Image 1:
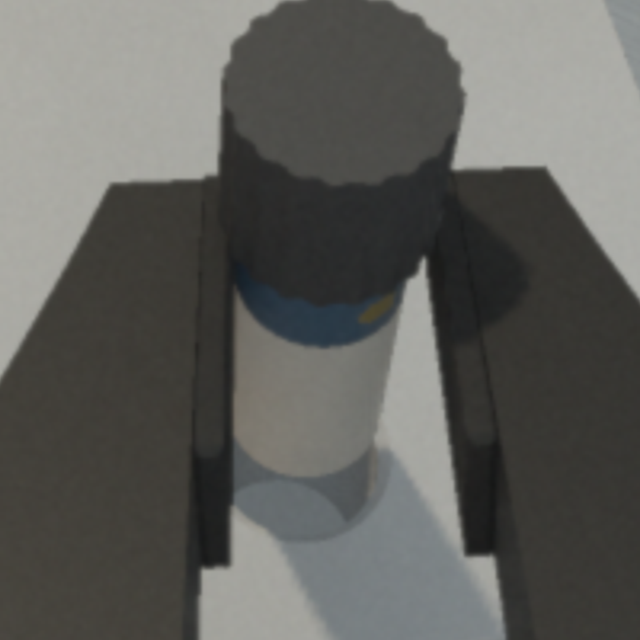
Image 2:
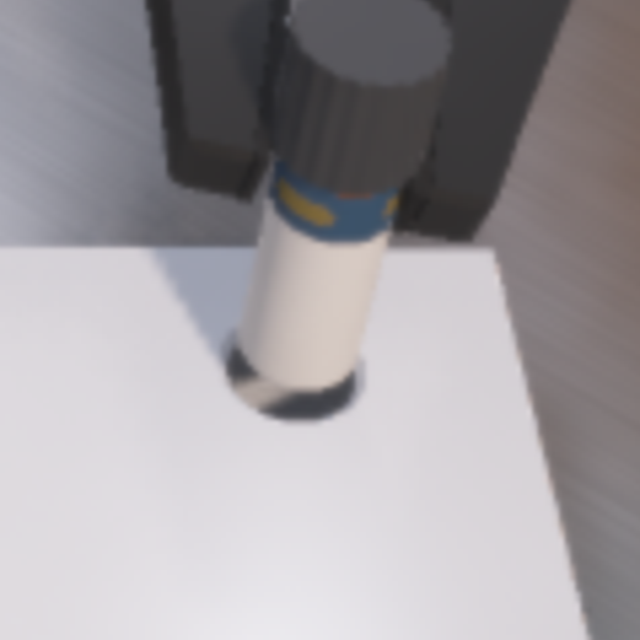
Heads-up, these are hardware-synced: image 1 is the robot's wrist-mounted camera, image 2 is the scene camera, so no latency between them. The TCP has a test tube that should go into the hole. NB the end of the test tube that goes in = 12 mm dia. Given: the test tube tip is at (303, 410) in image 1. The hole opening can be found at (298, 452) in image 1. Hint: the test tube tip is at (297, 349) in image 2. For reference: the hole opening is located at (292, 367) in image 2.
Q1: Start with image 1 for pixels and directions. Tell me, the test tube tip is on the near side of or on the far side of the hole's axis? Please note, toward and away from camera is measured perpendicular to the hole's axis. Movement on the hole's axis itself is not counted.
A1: Far side
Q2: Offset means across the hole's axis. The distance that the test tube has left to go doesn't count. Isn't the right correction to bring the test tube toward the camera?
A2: Yes
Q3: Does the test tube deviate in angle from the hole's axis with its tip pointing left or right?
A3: Right
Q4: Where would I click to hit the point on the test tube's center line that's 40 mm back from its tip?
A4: (342, 100)
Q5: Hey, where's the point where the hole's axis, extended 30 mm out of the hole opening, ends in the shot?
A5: (340, 244)
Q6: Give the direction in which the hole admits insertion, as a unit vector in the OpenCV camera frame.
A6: [-0.11, 0.67, 0.73]
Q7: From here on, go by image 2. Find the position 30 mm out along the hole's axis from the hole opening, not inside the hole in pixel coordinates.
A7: (333, 143)
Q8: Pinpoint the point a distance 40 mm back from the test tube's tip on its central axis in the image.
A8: (368, 44)
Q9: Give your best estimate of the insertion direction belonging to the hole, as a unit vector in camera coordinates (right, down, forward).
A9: [-0.10, 0.81, 0.57]
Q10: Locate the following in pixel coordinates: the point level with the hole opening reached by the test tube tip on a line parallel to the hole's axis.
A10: (291, 378)
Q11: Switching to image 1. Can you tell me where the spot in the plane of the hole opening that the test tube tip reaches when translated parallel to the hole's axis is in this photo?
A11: (298, 434)
